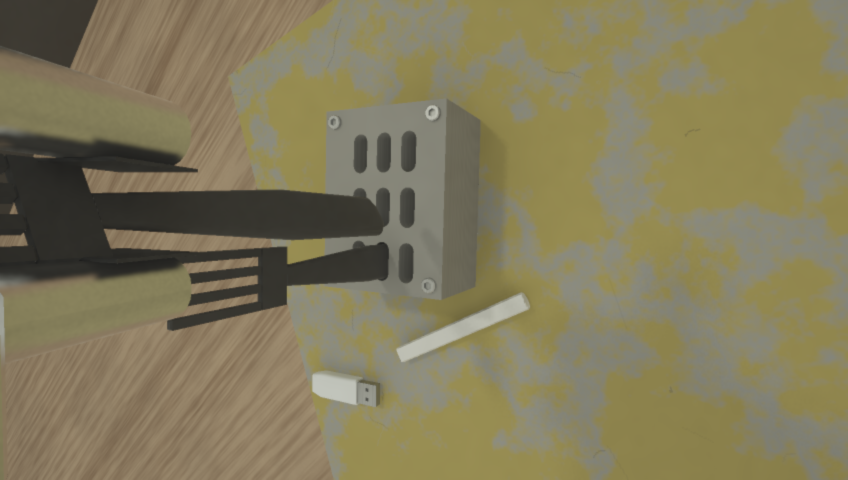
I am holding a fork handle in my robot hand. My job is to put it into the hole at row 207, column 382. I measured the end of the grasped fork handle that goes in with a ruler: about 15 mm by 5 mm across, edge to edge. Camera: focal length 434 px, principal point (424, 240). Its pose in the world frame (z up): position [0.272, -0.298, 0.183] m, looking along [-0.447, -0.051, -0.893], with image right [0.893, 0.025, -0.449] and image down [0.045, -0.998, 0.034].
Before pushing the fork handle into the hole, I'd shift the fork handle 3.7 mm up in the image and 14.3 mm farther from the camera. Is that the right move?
No. Twist the fork handle 31 degrees clockwise, as seen from its tail end. Then make that move, and push it straight in.

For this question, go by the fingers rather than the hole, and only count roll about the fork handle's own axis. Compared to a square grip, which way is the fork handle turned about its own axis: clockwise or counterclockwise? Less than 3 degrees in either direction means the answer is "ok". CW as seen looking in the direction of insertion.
Counterclockwise

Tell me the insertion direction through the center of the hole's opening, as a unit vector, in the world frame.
[0.00, 0.00, -1.00]

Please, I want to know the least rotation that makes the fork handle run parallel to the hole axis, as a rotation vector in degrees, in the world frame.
[0, -1, 0]

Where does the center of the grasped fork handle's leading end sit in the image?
(376, 216)

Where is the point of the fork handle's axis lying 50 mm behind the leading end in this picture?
(275, 214)

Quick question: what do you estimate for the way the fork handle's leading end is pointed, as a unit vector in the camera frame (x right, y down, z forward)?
[0.43, -0.04, 0.90]

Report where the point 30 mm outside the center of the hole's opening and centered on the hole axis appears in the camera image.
(339, 204)

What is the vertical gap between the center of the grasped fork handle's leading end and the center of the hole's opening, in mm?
26.4 mm

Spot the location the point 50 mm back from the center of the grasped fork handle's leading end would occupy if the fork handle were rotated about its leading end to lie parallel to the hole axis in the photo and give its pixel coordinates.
(272, 213)

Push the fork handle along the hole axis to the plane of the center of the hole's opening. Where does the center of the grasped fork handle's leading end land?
(411, 217)

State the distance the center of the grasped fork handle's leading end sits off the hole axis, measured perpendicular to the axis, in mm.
14.8 mm
